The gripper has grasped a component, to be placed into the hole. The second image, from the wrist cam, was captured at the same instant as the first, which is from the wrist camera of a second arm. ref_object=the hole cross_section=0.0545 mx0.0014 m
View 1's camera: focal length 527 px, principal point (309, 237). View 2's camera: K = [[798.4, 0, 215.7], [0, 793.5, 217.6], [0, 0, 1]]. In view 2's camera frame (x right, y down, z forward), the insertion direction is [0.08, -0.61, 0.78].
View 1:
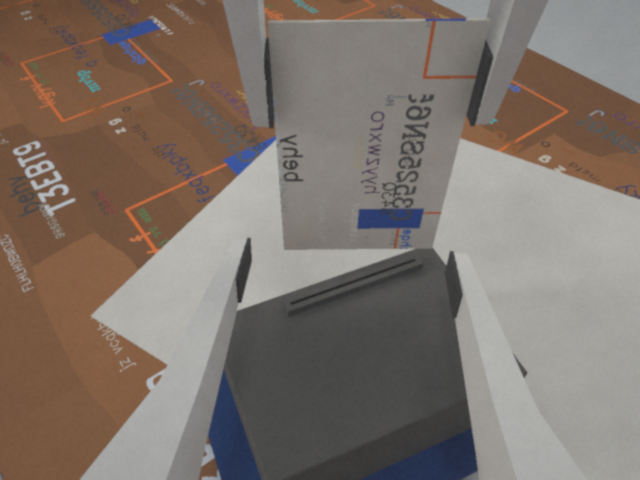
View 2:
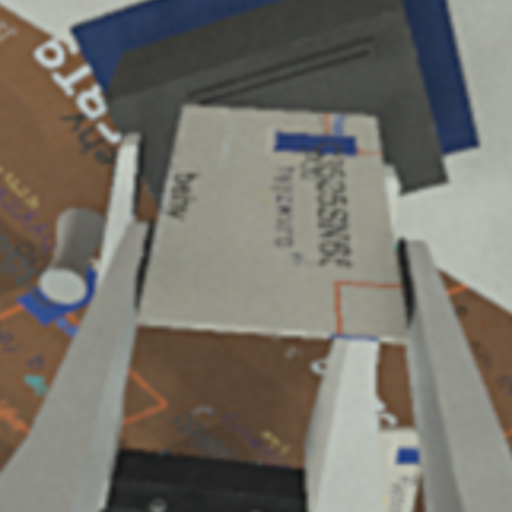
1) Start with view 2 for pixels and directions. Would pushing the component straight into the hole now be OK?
Not yet. Twist the component 23° anticlockwise, as seen from its tail end. Then push it straight in.
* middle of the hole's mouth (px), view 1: (354, 281)
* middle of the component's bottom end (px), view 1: (357, 248)
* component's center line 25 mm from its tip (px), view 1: (362, 199)
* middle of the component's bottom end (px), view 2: (279, 112)
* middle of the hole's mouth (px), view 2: (280, 78)
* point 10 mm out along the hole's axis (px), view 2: (279, 95)
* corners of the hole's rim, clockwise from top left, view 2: (198, 101), (365, 50), (366, 54), (200, 105)
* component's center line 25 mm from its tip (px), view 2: (277, 161)
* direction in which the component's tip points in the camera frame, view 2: [0.08, -0.61, 0.78]
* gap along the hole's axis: 19.8 mm
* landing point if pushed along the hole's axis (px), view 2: (280, 78)
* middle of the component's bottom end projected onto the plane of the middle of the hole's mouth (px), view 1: (354, 281)
